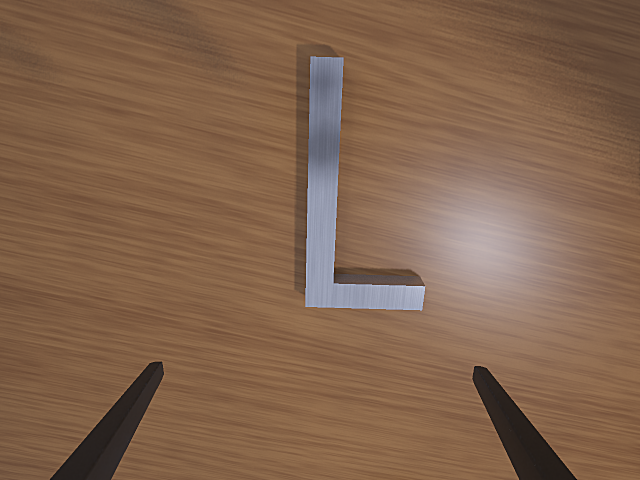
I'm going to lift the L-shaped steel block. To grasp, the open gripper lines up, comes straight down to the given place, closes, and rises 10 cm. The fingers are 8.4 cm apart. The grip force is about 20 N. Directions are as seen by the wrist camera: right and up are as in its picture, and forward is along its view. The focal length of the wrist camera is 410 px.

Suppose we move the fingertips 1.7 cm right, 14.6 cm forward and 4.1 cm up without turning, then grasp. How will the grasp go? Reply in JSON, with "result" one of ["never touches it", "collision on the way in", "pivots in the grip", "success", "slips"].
{"result": "success"}

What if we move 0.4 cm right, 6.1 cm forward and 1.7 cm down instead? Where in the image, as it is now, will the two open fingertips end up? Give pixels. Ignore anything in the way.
(228, 363) and (428, 366)

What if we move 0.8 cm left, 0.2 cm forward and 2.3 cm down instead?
(137, 447) and (440, 451)
